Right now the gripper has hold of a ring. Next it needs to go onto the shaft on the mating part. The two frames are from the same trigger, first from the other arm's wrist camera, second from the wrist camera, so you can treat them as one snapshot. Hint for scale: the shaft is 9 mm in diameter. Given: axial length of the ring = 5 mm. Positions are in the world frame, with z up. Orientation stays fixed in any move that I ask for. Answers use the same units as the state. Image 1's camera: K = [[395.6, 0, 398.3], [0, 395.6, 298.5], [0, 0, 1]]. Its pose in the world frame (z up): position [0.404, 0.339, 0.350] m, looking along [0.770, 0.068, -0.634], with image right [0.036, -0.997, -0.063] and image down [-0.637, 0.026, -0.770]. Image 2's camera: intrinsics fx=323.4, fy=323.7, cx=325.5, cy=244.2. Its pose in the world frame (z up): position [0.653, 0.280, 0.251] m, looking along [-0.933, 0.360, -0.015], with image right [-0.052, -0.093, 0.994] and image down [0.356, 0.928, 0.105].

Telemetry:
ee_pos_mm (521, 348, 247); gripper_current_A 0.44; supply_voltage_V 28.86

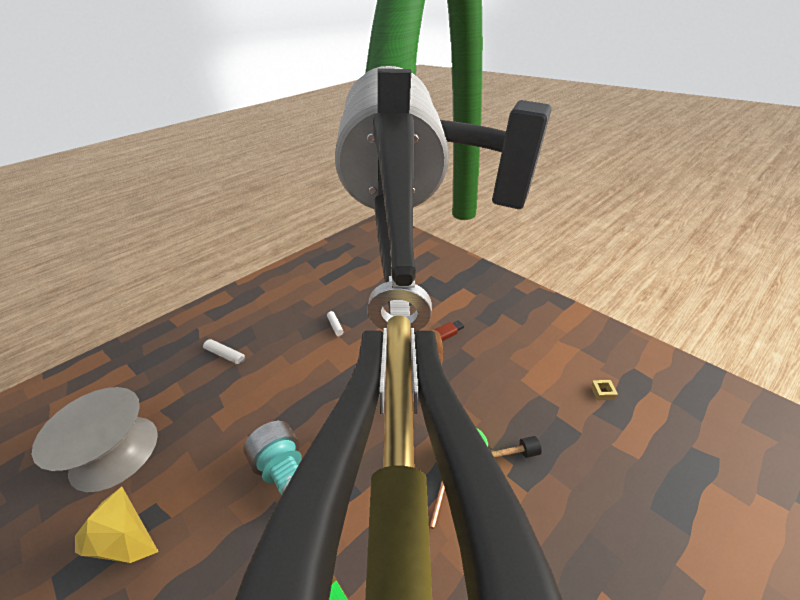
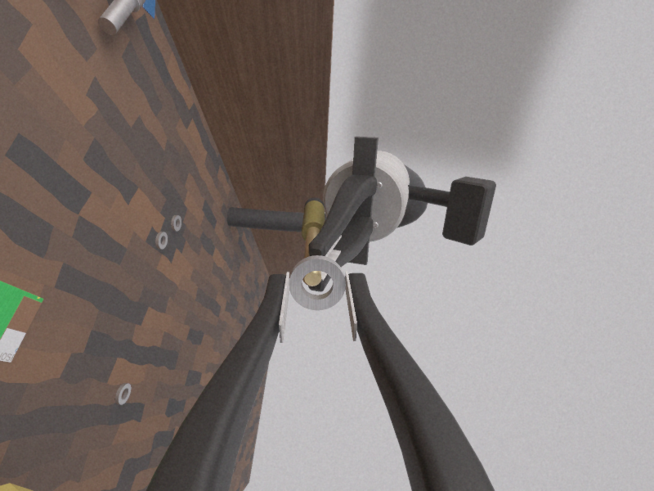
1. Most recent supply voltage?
28.86 V
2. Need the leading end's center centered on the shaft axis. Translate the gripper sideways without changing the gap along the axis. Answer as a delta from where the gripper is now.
(0, 0, -3)
